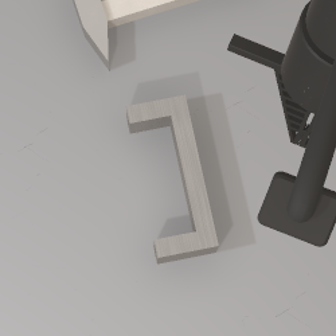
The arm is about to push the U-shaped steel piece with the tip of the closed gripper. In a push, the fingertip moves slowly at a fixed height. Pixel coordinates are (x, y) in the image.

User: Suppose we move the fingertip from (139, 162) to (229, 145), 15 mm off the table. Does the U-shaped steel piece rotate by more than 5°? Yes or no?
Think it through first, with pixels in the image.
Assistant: In the image, it goes mostly right.
The center of mass is at (181, 177).
The push's line passes above the center of mass.
Pushing right, above the center of mass, turns it clockwise.
Answer: Yes
